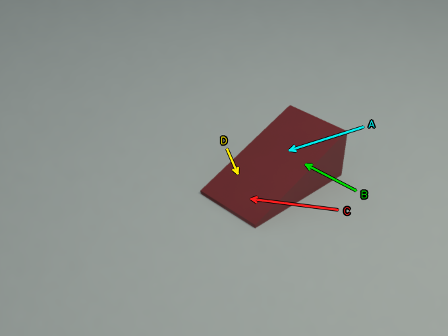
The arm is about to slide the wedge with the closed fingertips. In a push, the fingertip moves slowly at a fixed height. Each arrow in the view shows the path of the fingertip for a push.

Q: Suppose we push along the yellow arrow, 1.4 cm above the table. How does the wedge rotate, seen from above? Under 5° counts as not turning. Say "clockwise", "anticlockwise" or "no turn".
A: anticlockwise
